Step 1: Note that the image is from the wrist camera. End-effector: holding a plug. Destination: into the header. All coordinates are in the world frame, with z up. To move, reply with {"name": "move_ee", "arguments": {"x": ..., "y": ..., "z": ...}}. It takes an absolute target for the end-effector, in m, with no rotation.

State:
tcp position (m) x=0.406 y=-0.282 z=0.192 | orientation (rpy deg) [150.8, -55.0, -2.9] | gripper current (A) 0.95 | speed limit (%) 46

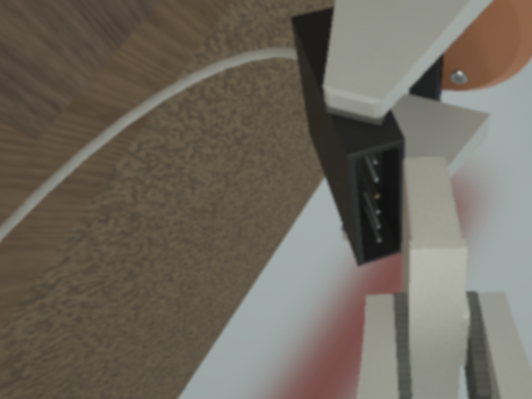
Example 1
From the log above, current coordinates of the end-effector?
x=0.406 y=-0.282 z=0.192
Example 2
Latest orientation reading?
[150.8, -55.0, -2.9]
